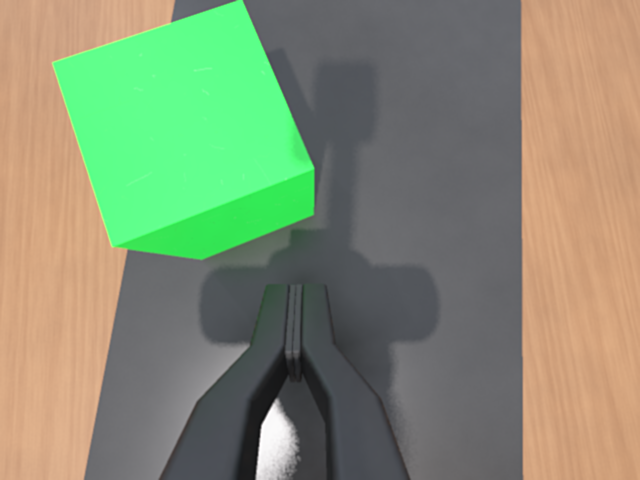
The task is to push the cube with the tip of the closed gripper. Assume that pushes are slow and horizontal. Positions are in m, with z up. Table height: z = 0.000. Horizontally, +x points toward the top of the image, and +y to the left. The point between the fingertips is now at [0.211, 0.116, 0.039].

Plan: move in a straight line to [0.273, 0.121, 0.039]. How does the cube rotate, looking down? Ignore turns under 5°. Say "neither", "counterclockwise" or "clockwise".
counterclockwise
